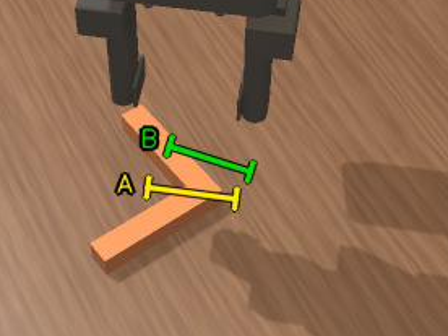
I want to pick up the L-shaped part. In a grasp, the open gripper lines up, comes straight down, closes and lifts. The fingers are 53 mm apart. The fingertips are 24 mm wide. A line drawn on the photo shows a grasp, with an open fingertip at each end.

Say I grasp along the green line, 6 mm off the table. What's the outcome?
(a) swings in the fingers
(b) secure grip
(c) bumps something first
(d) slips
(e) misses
c
